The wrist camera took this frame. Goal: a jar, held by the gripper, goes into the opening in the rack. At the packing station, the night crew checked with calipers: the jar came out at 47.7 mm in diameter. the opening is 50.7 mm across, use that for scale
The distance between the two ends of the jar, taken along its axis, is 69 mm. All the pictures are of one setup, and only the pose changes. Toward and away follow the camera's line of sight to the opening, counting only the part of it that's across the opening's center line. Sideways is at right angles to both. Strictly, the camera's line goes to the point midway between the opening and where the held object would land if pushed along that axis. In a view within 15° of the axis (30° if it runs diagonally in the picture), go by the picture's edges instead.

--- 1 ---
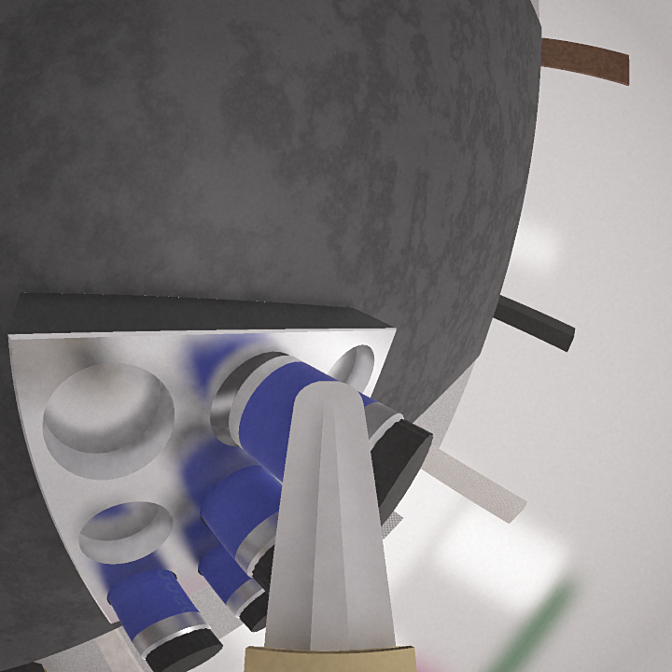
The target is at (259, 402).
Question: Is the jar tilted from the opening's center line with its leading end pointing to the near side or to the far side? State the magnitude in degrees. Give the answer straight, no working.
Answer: 2 degrees to the near side

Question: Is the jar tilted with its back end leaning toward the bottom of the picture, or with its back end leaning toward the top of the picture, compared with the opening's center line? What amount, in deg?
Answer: 5 degrees up

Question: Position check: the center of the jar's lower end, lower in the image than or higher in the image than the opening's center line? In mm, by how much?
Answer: 2.8 mm higher

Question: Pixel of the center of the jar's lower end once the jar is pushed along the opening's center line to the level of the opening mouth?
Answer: (265, 399)

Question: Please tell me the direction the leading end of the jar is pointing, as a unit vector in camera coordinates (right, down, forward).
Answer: [-0.78, -0.36, 0.51]

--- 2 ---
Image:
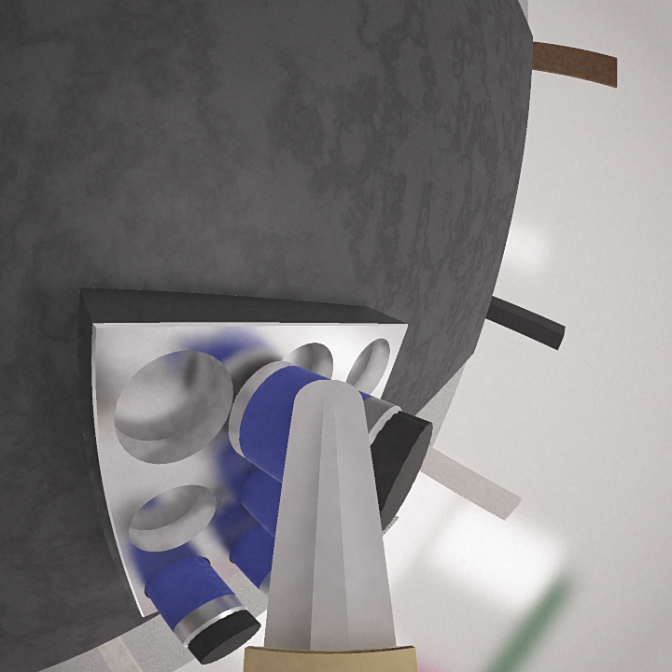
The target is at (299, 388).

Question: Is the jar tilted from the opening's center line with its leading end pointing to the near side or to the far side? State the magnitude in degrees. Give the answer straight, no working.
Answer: 0 degrees

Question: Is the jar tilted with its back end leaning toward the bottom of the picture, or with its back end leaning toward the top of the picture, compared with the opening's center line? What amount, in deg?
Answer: 9 degrees up

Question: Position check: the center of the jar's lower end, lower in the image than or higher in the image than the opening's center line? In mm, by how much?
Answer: 17.8 mm lower

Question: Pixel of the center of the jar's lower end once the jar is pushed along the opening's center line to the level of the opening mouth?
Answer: (261, 405)

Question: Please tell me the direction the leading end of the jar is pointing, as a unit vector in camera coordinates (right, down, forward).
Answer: [-0.83, -0.27, 0.50]

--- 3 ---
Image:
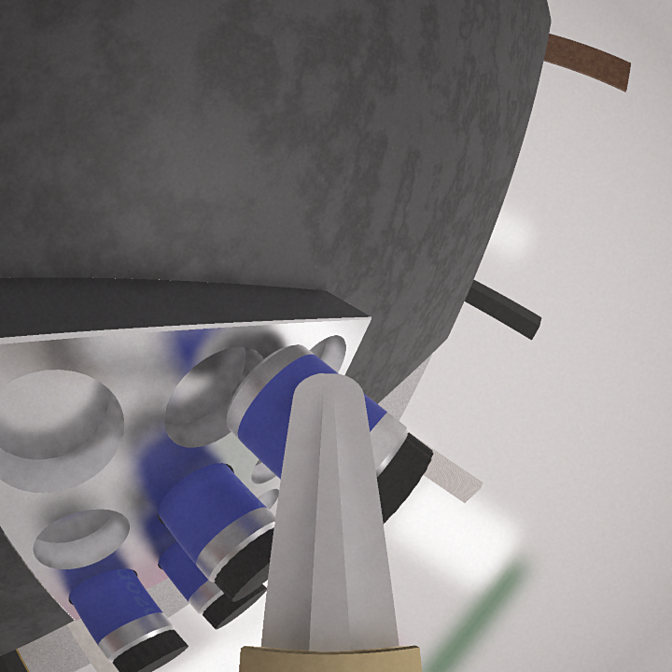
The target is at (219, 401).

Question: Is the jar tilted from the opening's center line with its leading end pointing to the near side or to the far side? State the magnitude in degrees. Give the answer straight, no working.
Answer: 9 degrees to the near side

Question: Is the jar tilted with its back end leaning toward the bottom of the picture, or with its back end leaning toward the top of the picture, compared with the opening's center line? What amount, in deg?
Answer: 0 degrees

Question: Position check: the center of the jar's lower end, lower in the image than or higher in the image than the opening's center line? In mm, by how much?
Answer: 17.8 mm higher

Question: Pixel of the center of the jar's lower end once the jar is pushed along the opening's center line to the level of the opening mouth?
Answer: (258, 380)

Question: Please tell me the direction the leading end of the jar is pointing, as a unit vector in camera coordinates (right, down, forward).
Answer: [-0.76, -0.58, 0.30]

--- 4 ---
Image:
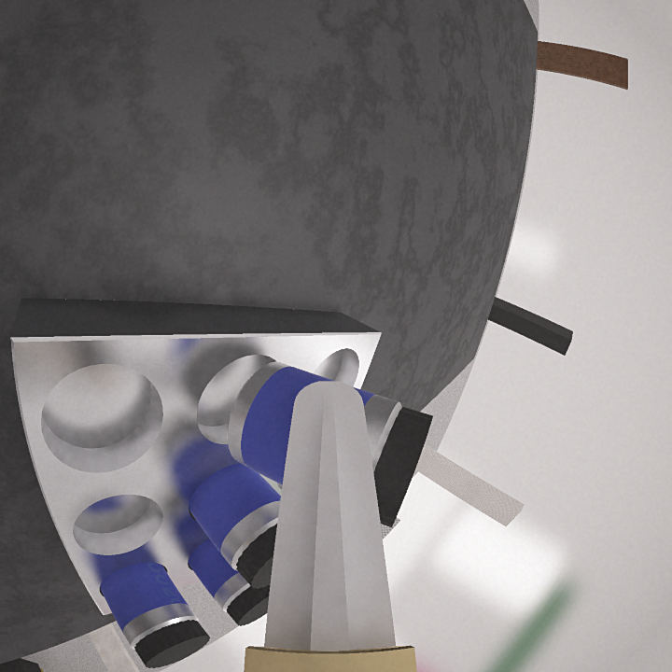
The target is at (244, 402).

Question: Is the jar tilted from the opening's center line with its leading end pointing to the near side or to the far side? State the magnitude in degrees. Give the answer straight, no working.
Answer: 7 degrees to the near side

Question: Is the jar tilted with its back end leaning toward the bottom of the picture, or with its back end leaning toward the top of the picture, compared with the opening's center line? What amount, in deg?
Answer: 17 degrees up

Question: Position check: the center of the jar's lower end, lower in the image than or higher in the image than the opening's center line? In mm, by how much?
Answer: 1.7 mm higher

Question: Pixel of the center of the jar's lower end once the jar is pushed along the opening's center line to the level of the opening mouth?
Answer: (242, 395)

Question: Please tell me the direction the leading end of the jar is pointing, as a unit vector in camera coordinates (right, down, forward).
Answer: [-0.90, -0.25, 0.35]

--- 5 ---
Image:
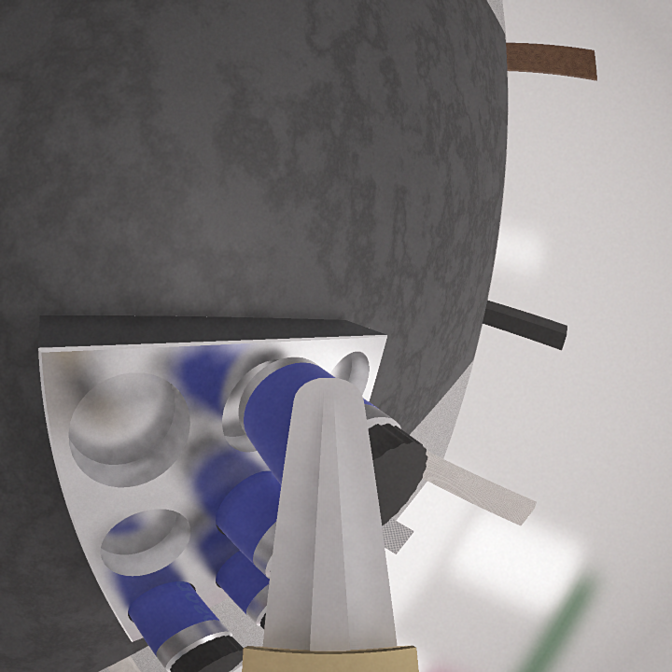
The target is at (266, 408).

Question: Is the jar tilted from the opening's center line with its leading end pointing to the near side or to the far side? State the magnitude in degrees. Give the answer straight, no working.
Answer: 11 degrees to the far side

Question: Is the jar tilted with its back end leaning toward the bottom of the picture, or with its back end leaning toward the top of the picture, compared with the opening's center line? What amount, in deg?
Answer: 10 degrees down

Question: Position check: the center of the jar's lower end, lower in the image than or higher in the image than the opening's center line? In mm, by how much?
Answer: 7.6 mm higher

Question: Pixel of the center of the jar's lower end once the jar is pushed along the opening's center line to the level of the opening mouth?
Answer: (275, 395)

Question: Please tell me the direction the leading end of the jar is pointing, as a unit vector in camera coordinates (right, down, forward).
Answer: [-0.58, -0.33, 0.75]
